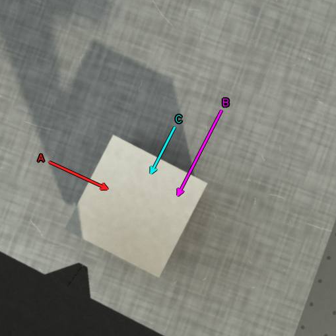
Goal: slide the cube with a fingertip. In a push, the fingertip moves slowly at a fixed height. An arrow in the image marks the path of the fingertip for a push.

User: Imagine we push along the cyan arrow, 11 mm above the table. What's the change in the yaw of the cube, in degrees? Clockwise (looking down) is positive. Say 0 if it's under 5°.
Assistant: 0
